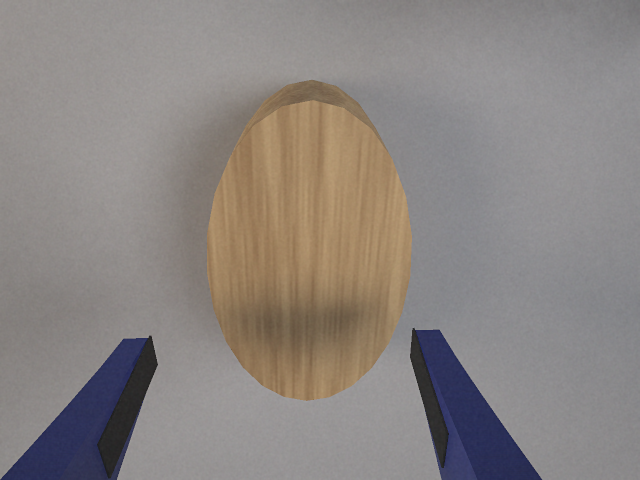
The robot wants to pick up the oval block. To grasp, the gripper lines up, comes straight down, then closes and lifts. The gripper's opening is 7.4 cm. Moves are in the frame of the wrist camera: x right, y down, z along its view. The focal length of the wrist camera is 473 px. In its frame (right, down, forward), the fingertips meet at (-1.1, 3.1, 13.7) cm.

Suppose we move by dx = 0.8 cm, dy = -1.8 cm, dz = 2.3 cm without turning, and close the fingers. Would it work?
Yes.
